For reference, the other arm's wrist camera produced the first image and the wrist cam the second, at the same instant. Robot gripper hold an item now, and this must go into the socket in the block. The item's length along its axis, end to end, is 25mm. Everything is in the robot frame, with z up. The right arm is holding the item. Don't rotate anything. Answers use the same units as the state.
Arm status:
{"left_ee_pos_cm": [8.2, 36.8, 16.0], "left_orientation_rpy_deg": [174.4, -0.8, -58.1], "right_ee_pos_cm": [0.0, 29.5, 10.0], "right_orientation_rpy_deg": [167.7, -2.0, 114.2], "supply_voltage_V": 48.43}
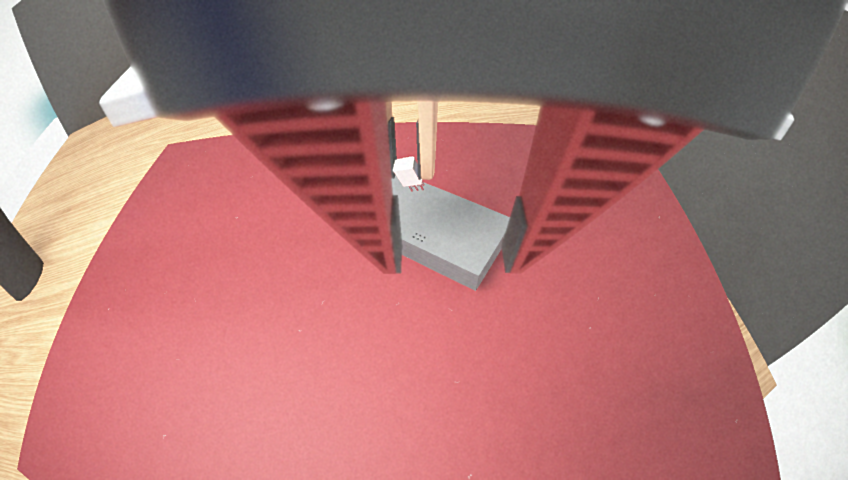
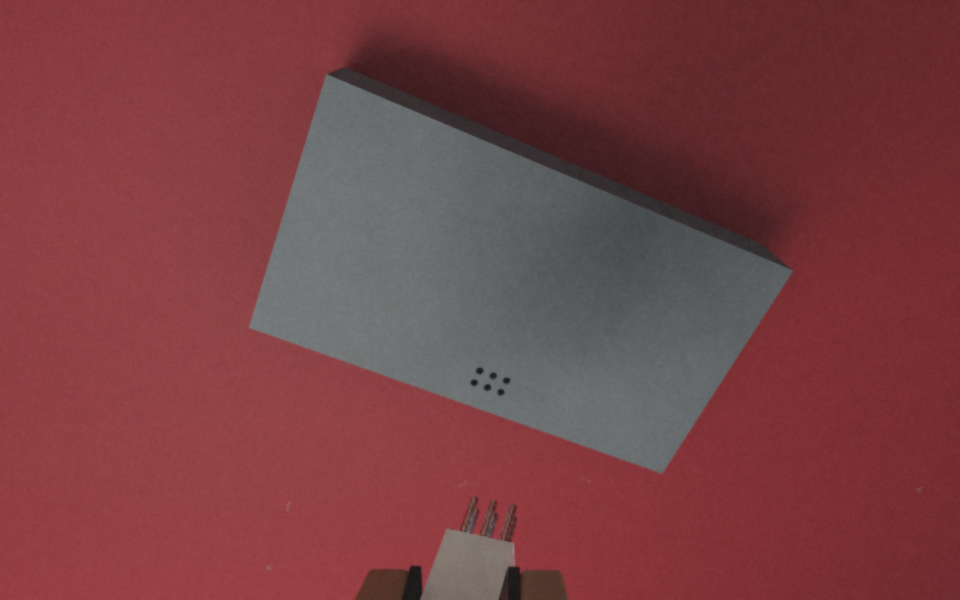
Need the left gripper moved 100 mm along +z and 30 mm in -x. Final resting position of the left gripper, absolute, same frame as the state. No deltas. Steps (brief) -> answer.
Now at [8.2, 36.8, 16.0]
Move by [-3.0, 0.0, 10.0]
x: 8.2 - 3.0 = 5.2
y: 36.8 + 0.0 = 36.8
z: 16.0 + 10.0 = 26.0
Answer: [5.2, 36.8, 26.0]
